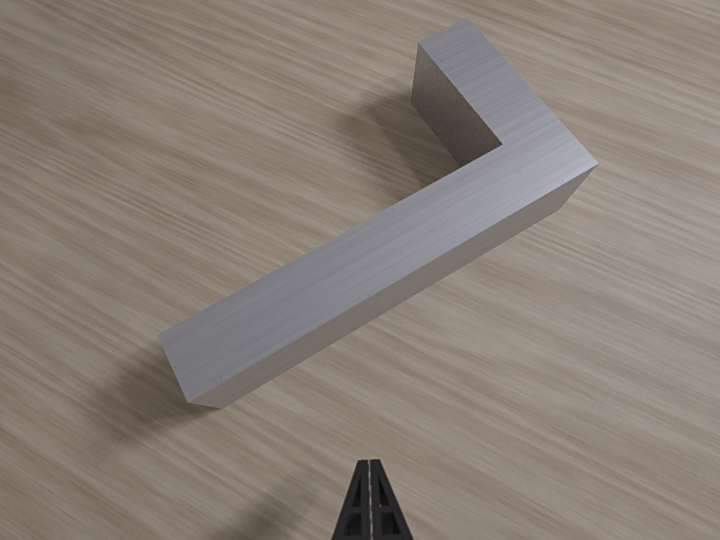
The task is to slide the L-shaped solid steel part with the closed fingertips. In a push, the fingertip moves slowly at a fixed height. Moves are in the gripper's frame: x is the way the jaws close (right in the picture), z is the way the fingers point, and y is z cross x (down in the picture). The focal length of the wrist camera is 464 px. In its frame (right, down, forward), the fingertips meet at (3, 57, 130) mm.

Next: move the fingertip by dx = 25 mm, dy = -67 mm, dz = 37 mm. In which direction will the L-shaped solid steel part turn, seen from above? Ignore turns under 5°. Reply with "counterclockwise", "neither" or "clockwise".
neither

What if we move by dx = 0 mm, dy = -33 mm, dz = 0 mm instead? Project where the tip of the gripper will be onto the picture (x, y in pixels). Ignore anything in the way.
(365, 359)

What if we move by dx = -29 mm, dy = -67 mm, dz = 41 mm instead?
(277, 225)

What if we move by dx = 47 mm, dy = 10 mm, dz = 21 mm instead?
(513, 457)

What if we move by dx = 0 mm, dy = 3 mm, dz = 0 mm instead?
(369, 480)

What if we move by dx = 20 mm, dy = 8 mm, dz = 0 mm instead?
(439, 494)
